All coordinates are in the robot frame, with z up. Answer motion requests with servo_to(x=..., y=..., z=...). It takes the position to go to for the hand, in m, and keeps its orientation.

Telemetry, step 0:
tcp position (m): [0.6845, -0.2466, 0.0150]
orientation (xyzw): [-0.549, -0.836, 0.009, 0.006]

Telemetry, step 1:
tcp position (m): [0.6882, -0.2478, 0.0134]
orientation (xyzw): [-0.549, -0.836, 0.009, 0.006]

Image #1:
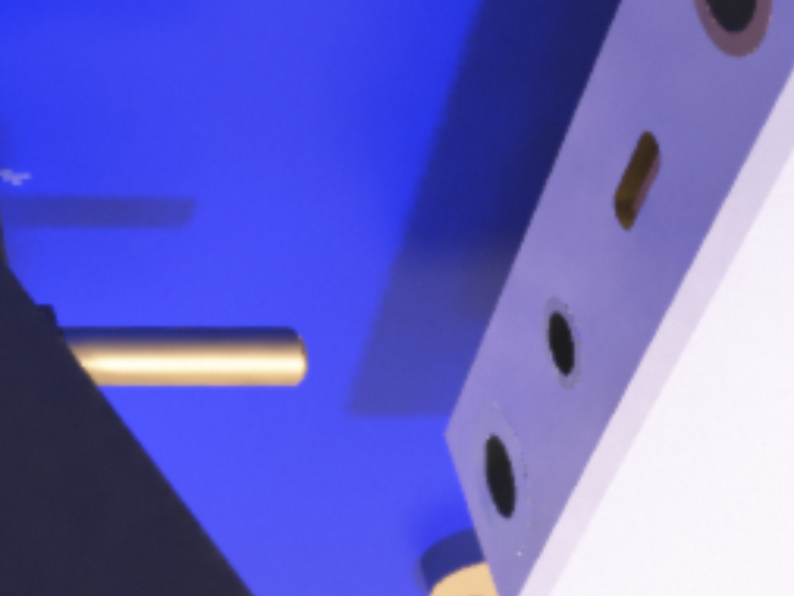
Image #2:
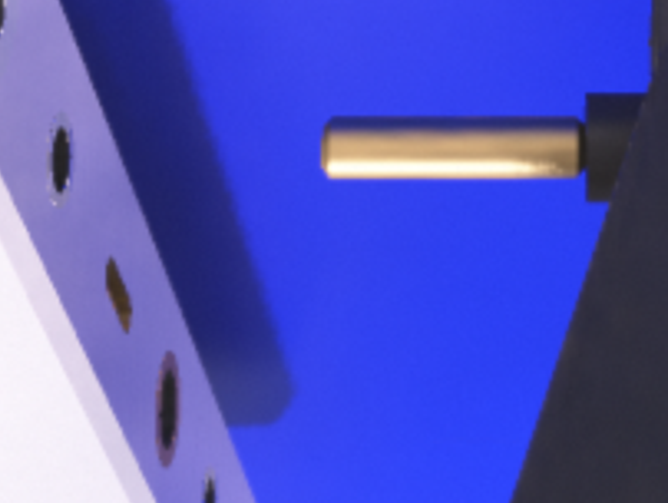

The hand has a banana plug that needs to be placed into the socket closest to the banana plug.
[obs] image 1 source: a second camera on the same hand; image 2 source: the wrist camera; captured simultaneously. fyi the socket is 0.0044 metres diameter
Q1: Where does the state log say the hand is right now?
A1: [0.6882, -0.2478, 0.0134]
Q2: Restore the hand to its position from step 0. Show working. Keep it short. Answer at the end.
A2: Now at [0.6882, -0.2478, 0.0134]
Move by [-0.0037, 0.0012, 0.0016]
x: 0.6882 - 0.0037 = 0.6845
y: -0.2478 + 0.0012 = -0.2466
z: 0.0134 + 0.0016 = 0.0150
Answer: servo_to(x=0.6845, y=-0.2466, z=0.0150)
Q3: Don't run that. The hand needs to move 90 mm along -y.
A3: servo_to(x=0.6882, y=-0.3378, z=0.0134)
